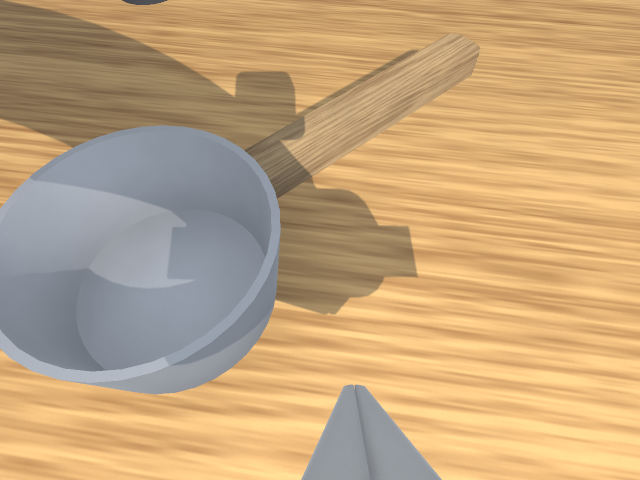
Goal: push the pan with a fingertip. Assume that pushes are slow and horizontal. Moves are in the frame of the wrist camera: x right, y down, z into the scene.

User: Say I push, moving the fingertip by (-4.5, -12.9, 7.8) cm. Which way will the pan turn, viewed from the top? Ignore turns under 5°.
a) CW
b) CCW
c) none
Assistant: b

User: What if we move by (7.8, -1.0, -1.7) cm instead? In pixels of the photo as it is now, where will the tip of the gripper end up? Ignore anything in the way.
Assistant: (631, 377)

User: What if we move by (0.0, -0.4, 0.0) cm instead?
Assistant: (354, 377)

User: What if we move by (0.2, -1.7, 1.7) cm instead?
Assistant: (355, 326)

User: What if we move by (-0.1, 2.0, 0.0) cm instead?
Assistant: (350, 452)
